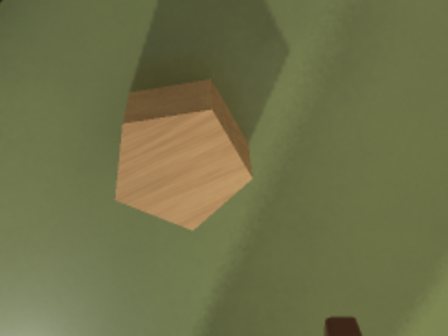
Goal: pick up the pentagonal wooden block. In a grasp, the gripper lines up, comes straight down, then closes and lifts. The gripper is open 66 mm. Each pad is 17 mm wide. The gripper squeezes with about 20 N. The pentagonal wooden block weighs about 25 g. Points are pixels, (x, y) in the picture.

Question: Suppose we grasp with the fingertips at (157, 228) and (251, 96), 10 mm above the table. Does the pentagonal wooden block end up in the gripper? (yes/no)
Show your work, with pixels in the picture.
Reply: Way in: clear.
The fingers overlap it by 16 mm from their tips.
Width at the pads: 42 mm
Once gripped, the pads press on it about 20° from head-on.
Weight: about 25 g
Center of mass: (180, 152), 11 mm horizontally from the middle of where it's gripped
The pads can hold that.
Answer: yes
